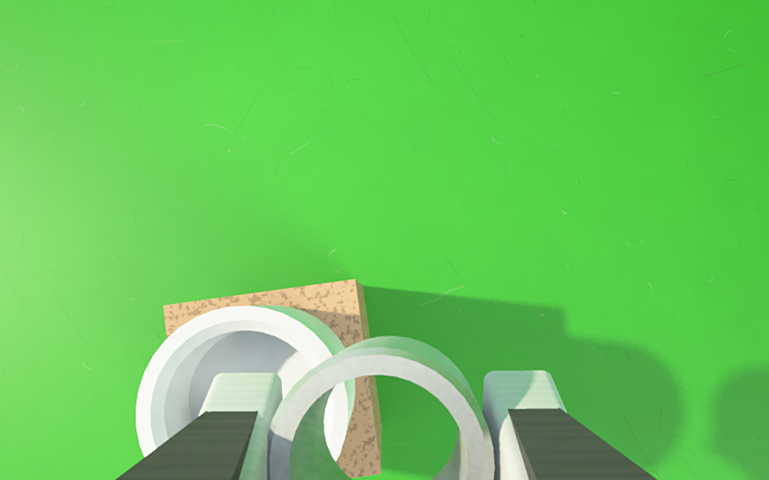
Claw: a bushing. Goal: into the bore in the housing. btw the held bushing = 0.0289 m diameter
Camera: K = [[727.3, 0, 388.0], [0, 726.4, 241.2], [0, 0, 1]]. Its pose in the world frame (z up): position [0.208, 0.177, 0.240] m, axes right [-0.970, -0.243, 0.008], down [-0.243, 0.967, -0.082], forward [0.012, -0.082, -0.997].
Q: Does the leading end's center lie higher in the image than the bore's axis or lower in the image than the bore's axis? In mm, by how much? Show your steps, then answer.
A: Leading end at [390, 423], bore at [242, 412]
Gap along the axis ≈ 14.1 mm
Pushed straight in, it lands at [389, 410]
Its miss has a component of 1.1 px up in the image
Scale that way ≈ 5.5 px/mm
Offset = 1.1 / 5.5 = 0.2 mm
So: Higher, 0.2 mm
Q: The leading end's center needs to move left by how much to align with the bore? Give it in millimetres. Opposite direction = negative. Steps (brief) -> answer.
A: Leading end at [390, 423], bore at [242, 412]
Gap along the axis ≈ 14.1 mm
Pushed straight in, it lands at [389, 410]
Its miss has a component of 147.8 px right
Scale that way ≈ 5.43 px/mm
Offset = 147.8 / 5.43 = 27.2 mm
So: 27.2
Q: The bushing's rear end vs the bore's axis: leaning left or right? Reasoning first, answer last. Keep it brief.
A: Leading end at [390, 423]
30 mm back along its center line: [378, 464]
If it were straight, that would be at [393, 464]
The difference has a component of 15.6 px left
At about 8.05 px/mm, that's 15.6 / 8.05 = 1.9 mm
Its rear end leans asin(1.9 / 30) = 4° that way, so its leading end points right
So: Left
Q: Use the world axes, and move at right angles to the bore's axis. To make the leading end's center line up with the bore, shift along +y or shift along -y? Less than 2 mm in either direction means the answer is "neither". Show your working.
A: Move right ≈ -27.2 mm, along [-0.97, -0.24, 0.00]
Move down in the image ≈ 0.2 mm, along [-0.24, 0.97, 0.00]
y: -27.2 × -0.24 + 0.2 × 0.97 = 6.7 mm
So: +y
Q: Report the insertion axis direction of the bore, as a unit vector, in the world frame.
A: [0.00, 0.00, -1.00]
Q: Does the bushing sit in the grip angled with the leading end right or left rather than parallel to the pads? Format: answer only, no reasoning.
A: Right
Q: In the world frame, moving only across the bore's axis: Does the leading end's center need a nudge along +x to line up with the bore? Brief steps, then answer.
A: Move right ≈ -27.2 mm, along [-0.97, -0.24, 0.00]
Move down in the image ≈ 0.2 mm, along [-0.24, 0.97, 0.00]
x: -27.2 × -0.97 + 0.2 × -0.24 = 26.3 mm
So: Yes
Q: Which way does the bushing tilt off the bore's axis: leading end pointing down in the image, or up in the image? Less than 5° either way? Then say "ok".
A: ok
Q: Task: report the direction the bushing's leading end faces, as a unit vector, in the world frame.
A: [-0.06, -0.02, -1.00]
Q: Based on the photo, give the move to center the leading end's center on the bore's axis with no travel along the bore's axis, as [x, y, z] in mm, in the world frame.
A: [26.4, 6.8, 0.0]
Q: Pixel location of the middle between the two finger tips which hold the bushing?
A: [383, 429]
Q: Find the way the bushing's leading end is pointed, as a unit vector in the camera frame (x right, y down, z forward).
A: [0.06, 0.08, 1.00]
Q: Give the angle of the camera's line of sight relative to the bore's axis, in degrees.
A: 14°
